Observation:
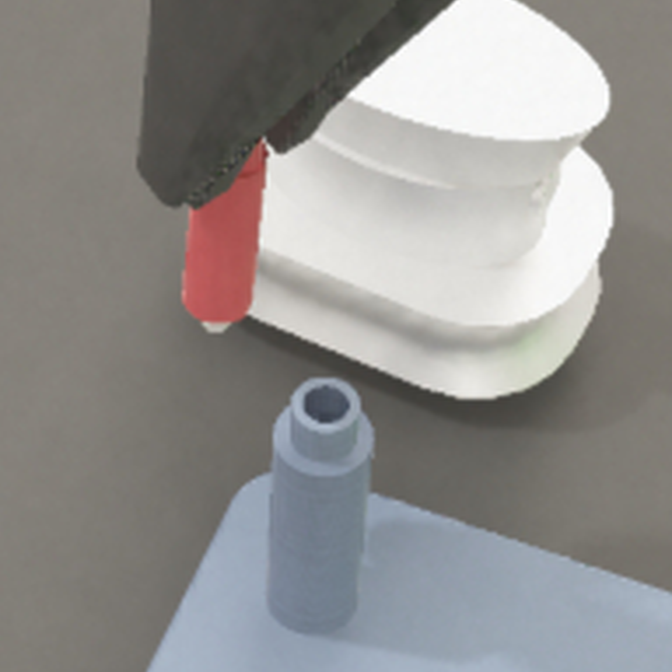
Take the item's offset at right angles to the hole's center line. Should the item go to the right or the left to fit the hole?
It should go to the right.

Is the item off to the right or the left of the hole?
It's off to the left.

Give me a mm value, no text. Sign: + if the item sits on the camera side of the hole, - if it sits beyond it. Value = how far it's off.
-11.2

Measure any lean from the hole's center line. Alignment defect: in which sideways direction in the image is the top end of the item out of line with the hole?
Right

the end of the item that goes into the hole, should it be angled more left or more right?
right

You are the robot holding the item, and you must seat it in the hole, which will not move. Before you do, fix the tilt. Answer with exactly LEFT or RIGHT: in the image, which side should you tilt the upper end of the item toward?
LEFT

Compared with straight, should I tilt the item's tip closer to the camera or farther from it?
Farther from the camera.
